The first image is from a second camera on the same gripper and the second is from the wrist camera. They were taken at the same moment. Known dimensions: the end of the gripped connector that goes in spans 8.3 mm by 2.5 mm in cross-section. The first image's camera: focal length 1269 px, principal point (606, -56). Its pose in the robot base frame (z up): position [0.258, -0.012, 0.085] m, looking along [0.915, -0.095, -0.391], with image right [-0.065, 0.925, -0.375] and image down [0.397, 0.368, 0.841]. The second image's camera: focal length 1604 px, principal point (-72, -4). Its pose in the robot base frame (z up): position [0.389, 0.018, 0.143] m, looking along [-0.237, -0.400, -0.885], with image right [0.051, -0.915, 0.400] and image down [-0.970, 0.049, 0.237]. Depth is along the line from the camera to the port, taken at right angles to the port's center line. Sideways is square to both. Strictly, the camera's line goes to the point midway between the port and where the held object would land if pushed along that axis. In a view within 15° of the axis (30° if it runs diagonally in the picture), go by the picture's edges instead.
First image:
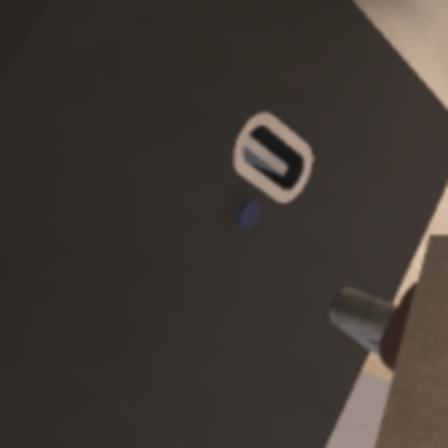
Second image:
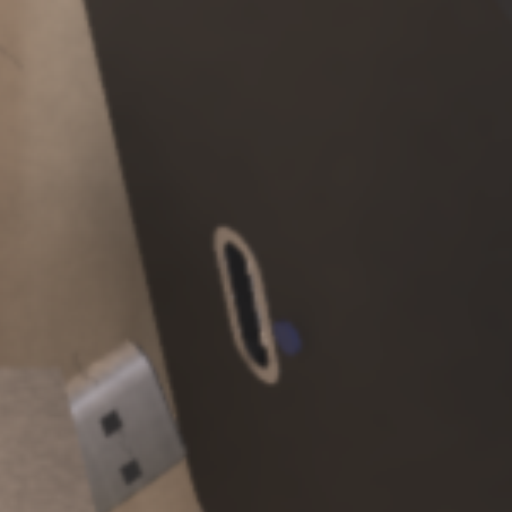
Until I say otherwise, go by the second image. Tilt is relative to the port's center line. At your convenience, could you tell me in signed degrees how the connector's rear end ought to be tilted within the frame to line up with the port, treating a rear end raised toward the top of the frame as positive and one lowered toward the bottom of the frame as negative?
+8°

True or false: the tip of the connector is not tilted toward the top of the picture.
False

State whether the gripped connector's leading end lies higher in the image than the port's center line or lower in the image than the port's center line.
Lower

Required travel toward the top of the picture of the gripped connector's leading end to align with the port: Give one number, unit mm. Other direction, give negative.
2.4

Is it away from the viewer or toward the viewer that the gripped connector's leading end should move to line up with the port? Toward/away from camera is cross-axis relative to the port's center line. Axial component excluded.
Away

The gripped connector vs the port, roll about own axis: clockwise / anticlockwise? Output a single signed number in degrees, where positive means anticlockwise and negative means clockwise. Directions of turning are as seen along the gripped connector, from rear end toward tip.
-5

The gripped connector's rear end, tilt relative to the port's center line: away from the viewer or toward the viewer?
Away

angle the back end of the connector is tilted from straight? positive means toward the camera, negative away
-5°
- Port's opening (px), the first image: (274, 158)
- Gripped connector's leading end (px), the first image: (360, 321)
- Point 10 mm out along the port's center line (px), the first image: (389, 200)
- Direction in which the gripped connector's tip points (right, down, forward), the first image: [-0.85, -0.15, 0.51]
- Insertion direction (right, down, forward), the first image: [-0.90, -0.23, 0.38]
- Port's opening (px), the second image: (247, 305)
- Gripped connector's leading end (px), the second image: (159, 398)
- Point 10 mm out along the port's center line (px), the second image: (103, 376)
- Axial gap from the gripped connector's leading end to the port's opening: 10.4 mm
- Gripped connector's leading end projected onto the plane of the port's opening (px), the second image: (321, 316)
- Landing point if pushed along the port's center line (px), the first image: (241, 272)
